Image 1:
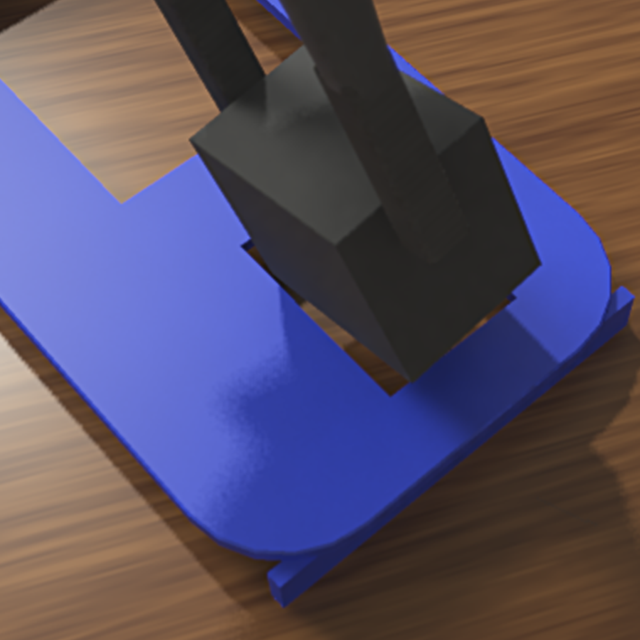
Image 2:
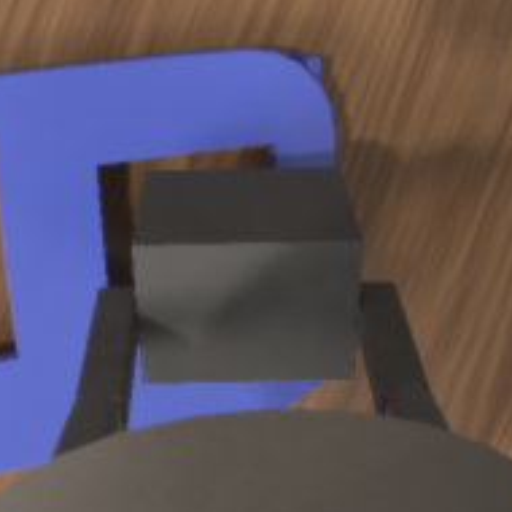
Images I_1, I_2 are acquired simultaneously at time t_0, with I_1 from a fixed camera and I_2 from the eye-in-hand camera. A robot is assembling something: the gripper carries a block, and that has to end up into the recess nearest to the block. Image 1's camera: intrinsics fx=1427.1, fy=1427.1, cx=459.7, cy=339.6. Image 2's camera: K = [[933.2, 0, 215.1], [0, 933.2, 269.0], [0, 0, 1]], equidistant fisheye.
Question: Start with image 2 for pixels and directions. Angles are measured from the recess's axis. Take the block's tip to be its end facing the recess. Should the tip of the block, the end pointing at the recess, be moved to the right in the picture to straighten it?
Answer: No
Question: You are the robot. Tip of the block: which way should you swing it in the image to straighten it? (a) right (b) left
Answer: b
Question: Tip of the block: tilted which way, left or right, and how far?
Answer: 19° to the right
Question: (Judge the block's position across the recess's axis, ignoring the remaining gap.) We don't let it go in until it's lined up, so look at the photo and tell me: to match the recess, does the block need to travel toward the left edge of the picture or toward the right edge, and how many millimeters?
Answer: Toward the left edge, 7.3 mm
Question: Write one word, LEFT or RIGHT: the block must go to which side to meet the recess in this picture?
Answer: LEFT
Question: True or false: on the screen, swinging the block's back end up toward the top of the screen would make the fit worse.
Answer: False
